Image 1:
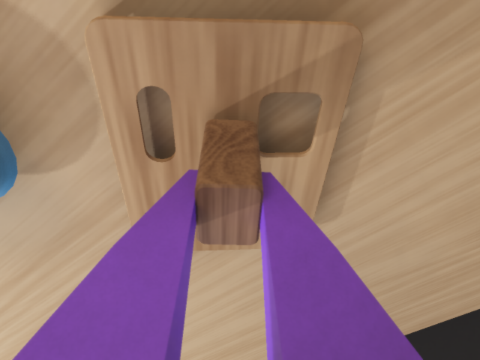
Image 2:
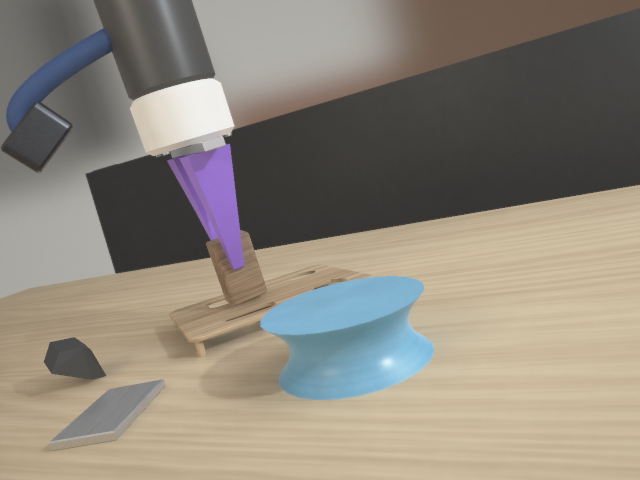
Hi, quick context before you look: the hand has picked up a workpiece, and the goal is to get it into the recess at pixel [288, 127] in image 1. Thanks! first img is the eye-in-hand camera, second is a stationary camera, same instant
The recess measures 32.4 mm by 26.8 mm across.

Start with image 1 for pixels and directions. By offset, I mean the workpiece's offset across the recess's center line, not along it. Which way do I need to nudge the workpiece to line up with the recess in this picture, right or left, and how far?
Right, 27.1 mm

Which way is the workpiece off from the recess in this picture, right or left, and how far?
Left, 27.1 mm

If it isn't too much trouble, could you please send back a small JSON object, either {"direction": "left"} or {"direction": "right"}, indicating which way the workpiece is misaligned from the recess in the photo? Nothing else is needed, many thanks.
{"direction": "left"}

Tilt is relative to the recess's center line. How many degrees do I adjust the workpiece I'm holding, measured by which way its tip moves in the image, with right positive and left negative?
-3°

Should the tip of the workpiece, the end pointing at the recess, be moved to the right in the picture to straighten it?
No

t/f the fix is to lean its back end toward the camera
false

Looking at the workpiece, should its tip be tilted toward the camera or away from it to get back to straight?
toward

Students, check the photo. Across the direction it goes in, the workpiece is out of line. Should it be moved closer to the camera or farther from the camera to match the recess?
Closer

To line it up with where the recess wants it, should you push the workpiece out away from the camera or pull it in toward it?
Pull in
